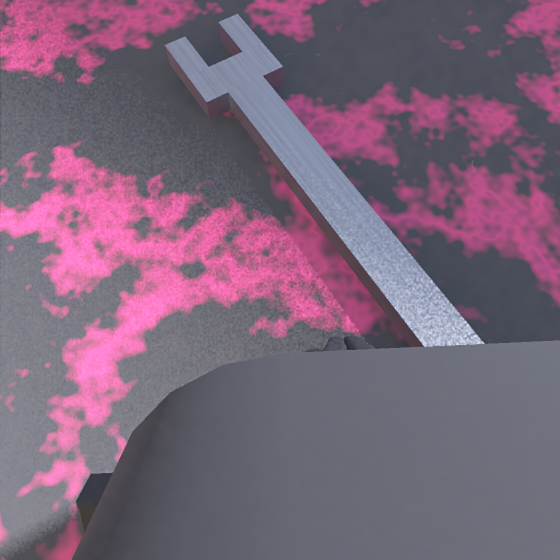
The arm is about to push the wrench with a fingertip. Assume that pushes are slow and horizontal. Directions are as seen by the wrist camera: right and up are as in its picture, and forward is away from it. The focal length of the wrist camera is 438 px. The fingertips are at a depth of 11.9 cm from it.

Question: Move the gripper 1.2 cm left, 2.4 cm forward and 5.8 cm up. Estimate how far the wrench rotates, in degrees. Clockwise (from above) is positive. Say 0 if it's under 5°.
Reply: 0

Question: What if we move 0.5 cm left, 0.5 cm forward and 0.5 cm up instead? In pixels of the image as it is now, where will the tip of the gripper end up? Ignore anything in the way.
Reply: [323, 321]

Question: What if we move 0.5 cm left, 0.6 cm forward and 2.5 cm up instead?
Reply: [324, 249]
